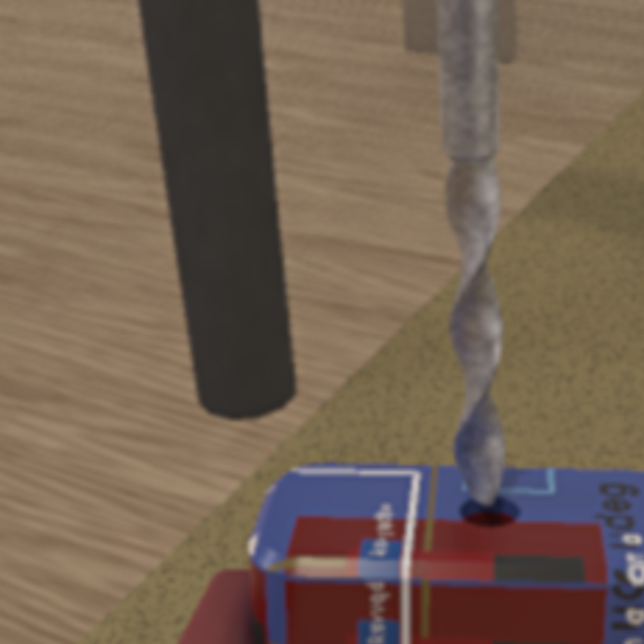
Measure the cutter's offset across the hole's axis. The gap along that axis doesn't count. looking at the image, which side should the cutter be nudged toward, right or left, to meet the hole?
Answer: right
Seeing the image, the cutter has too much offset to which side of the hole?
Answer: The left
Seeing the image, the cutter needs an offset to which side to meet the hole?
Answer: The right
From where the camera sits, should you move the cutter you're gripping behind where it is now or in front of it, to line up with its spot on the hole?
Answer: In front
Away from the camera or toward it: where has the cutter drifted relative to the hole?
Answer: Away from it
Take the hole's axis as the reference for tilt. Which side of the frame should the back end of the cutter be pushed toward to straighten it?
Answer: Right
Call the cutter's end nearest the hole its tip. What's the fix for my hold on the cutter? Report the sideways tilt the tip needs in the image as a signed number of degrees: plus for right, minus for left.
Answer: -2.4°
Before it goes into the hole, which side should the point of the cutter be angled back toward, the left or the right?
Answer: It should be angled back toward the left.
